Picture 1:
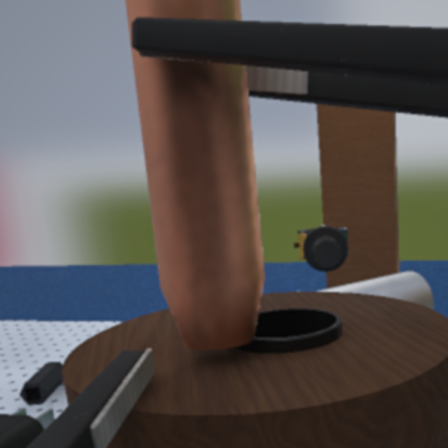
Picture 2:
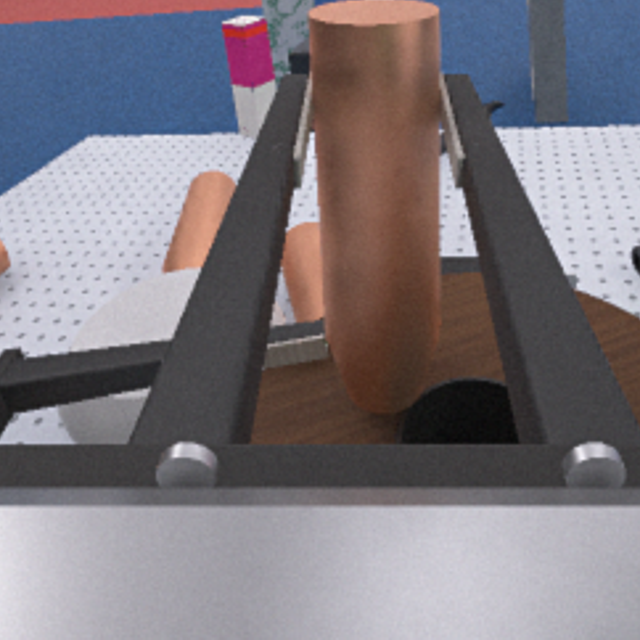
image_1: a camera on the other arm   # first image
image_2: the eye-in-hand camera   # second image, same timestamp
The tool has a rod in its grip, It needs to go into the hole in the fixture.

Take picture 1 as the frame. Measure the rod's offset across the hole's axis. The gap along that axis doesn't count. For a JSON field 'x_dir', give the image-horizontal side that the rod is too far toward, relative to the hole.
left

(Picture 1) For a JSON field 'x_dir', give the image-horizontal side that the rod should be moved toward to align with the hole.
right

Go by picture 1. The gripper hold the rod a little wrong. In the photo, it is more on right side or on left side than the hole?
Left side

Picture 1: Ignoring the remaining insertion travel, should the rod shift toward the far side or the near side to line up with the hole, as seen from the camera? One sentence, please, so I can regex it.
It should shift toward the far side.

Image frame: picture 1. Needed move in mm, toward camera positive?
-16.1 mm

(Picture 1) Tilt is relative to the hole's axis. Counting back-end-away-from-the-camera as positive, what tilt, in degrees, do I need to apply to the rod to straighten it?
-5 degrees
